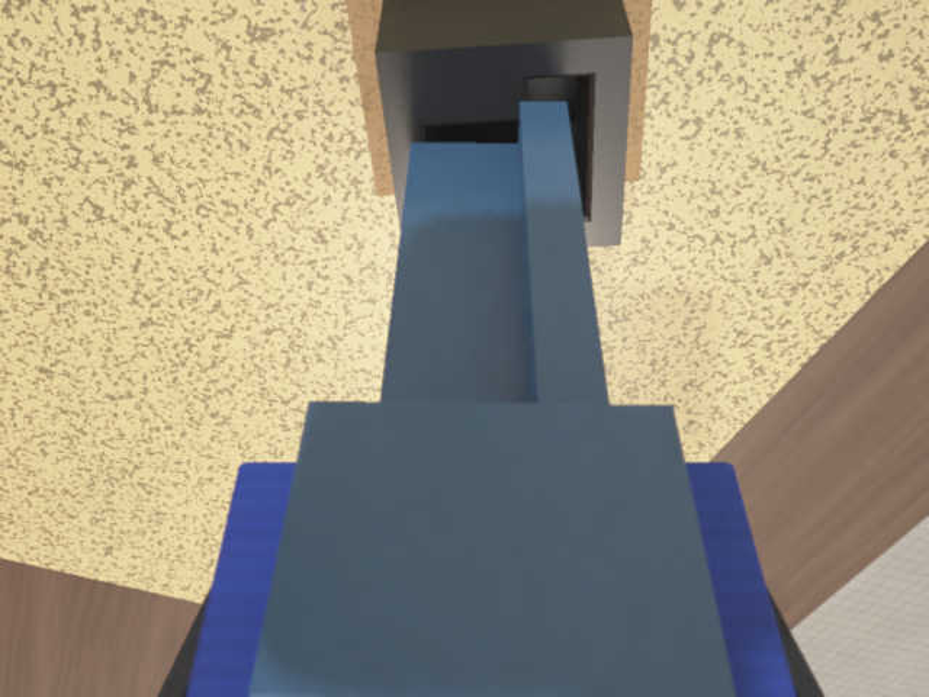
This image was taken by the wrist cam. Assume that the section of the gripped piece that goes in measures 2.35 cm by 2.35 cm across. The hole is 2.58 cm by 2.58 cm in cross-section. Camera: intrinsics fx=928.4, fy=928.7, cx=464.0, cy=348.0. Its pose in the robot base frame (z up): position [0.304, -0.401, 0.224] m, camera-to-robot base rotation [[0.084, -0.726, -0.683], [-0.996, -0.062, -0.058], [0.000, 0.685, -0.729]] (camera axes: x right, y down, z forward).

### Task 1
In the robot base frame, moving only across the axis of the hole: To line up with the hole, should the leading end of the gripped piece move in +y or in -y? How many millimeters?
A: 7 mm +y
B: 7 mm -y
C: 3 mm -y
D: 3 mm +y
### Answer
C

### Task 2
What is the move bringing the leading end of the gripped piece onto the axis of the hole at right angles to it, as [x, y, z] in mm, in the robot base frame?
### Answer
[0.4, -3.5, 0.0]

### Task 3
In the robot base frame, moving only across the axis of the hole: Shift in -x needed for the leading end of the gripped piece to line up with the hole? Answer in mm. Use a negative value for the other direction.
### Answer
0

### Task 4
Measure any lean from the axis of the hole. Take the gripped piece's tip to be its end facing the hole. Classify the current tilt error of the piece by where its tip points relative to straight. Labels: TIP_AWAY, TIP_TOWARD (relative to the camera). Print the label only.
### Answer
TIP_AWAY

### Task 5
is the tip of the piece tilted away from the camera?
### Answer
yes

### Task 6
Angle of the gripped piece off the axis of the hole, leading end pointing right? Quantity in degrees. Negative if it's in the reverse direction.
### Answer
+1

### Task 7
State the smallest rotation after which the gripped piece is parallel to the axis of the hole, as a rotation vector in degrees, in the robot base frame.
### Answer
[1, -2, 0]

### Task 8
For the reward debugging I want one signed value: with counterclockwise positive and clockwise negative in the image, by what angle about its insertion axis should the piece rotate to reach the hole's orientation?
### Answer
4°

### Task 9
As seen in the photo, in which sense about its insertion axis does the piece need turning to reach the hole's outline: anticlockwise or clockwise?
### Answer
anticlockwise

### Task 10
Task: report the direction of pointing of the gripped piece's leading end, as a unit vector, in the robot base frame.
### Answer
[-0.03, -0.02, -1.00]

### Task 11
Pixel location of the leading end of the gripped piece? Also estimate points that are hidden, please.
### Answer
(486, 168)

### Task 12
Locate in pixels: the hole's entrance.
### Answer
(507, 157)

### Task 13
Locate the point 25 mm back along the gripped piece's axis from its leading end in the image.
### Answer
(486, 261)

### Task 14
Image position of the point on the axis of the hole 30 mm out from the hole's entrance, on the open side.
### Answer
(515, 274)

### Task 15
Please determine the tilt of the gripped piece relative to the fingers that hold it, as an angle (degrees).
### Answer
2

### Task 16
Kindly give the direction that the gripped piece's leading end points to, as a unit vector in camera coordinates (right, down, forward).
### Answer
[0.02, -0.66, 0.75]

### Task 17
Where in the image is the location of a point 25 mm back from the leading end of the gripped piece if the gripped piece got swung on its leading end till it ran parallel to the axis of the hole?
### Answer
(489, 266)

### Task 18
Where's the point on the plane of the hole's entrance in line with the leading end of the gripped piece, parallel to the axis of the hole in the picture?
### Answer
(486, 157)
